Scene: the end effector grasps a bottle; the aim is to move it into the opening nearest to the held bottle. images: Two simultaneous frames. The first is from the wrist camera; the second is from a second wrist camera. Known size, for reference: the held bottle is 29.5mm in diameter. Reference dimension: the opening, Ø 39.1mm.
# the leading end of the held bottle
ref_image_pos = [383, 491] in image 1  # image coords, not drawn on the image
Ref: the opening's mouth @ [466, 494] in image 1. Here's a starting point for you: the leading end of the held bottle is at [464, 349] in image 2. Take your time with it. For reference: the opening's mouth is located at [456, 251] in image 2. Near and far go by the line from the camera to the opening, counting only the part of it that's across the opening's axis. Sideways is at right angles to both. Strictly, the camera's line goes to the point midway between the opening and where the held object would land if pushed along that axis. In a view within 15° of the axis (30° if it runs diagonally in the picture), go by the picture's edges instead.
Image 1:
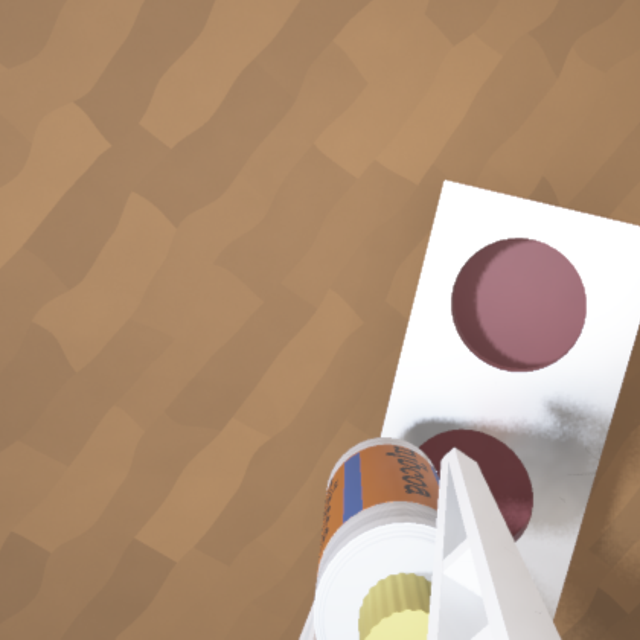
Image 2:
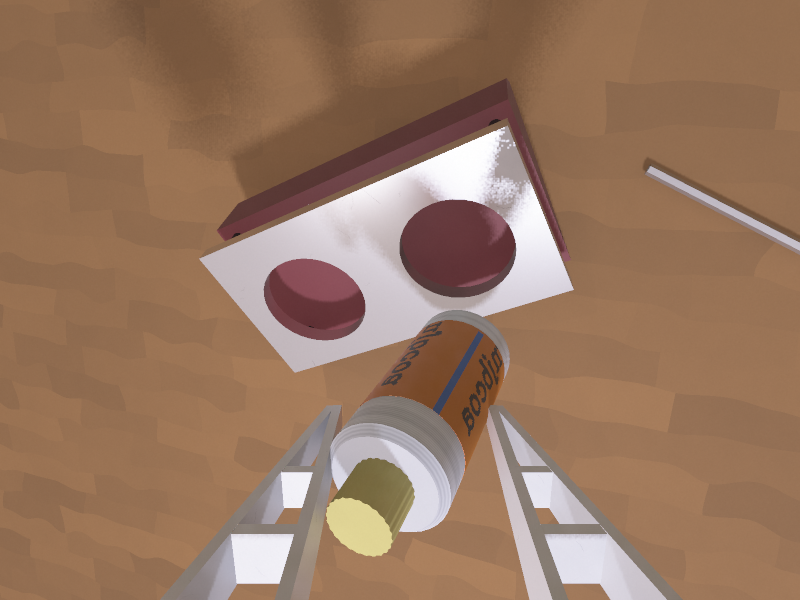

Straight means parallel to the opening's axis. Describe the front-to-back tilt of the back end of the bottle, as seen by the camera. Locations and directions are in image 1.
Leaning toward the camera

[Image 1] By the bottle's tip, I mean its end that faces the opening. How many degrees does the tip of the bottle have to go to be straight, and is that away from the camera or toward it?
12.3°, toward the camera

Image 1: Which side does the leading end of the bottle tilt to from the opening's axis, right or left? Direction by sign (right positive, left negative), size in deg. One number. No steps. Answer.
-15.4

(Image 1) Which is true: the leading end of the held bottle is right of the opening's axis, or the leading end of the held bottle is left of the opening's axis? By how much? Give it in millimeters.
Left, 20.2 mm
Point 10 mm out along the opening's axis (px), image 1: [461, 507]
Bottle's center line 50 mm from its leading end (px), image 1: [397, 581]
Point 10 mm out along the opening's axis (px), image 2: [455, 268]
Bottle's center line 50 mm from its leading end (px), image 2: [405, 449]
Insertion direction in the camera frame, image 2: [0.13, -0.60, 0.79]
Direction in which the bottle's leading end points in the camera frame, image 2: [0.38, -0.38, 0.85]
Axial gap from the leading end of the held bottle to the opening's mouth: 26.3 mm
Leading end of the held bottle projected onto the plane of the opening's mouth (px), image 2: [467, 298]
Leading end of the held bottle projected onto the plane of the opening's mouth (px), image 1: [408, 458]

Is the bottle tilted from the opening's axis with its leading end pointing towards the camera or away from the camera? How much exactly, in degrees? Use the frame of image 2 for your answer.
Away, 12.8°

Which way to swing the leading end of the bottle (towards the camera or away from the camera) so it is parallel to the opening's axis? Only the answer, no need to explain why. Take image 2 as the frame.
Towards
